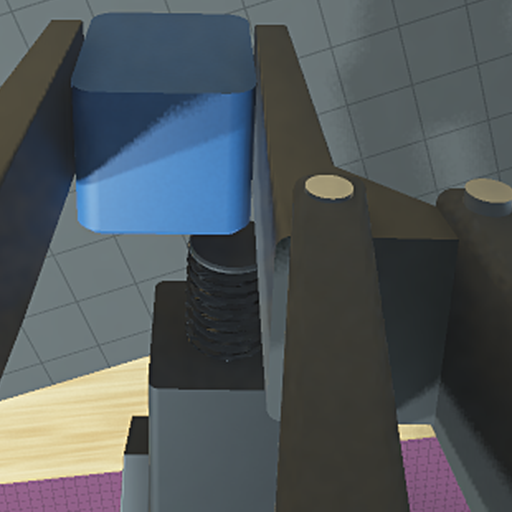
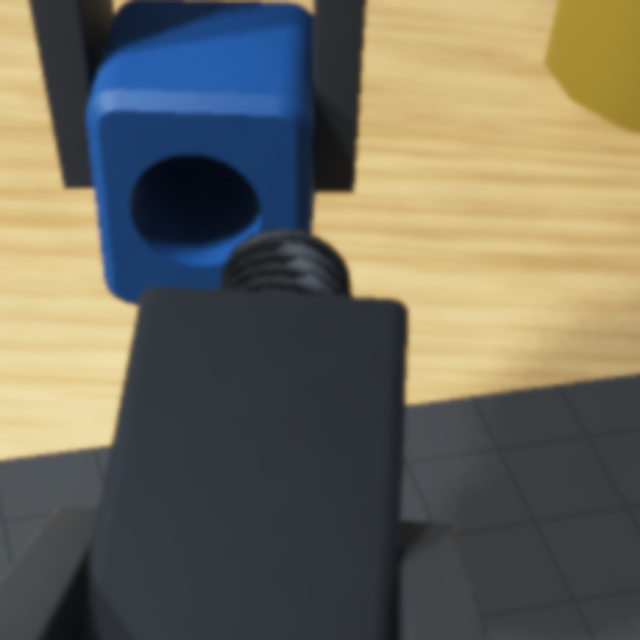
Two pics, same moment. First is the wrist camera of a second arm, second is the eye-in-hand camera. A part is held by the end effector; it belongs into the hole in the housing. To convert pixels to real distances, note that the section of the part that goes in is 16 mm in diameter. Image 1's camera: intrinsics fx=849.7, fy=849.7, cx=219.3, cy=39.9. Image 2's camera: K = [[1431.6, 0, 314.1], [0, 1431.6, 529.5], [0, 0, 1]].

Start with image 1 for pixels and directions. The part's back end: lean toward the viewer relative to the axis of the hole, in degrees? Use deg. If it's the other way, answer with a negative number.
-0.9
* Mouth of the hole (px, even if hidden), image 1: (163, 185)
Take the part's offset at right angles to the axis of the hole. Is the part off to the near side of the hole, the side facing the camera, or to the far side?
far
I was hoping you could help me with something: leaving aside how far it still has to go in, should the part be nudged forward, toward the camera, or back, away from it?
forward
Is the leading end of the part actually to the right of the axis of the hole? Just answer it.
Yes
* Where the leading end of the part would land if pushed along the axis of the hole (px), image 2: (292, 222)
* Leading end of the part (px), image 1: (232, 241)
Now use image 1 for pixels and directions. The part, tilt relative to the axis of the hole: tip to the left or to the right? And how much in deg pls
Right, 0.8°
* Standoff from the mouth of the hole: 11.8 mm
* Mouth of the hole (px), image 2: (195, 211)
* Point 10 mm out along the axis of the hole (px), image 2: (187, 259)
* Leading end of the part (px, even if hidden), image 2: (287, 280)
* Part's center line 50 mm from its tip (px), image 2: (251, 603)
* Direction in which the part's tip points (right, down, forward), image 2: [0.06, -0.73, 0.68]
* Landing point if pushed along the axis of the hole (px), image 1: (234, 183)
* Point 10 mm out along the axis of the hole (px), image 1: (163, 235)
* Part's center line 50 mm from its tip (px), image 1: (221, 447)
